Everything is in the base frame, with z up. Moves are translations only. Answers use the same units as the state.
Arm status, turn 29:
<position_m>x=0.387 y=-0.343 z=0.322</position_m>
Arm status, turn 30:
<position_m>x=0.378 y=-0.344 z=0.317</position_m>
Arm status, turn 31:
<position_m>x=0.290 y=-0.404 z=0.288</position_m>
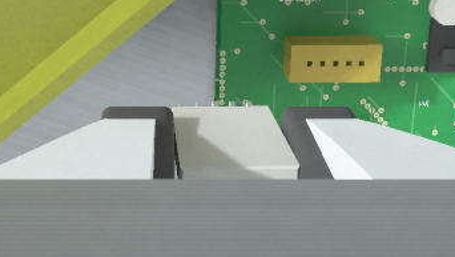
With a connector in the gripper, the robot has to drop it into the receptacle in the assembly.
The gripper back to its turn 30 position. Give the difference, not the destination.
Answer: x=0.088 y=0.060 z=0.029
